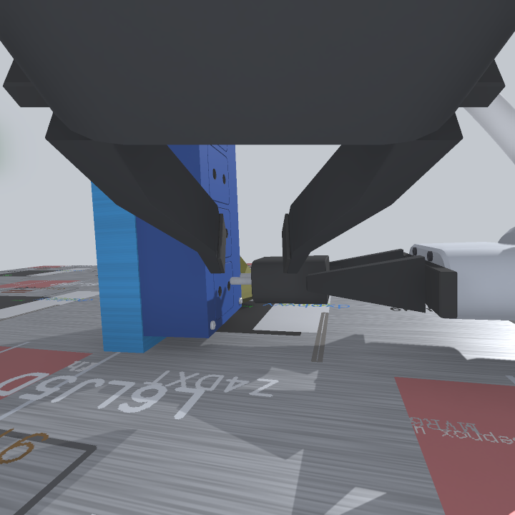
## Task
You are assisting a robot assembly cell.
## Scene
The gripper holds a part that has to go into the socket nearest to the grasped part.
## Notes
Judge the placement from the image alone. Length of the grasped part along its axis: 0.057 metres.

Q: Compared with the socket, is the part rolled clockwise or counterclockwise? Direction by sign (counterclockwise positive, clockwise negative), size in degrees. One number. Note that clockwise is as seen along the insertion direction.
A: 0
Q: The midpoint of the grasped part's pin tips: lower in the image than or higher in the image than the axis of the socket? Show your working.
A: Tip at (235, 278), socket at (224, 288)
Gap along the axis ≈ 7.5 mm
Pushed straight in, it lands at (224, 278)
Its miss has a component of 10.0 px up in the image
Scale that way ≈ 1.58 px/mm
Offset = 10.0 / 1.58 = 6.3 mm
=> higher
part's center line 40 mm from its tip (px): (299, 278)
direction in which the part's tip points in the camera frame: [-0.96, 0.02, 0.28]
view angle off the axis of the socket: 73°
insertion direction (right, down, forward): [-0.98, 0.02, 0.21]
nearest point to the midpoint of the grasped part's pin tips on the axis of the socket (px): (236, 288)
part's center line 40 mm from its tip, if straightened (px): (299, 278)
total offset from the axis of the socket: 6.3 mm
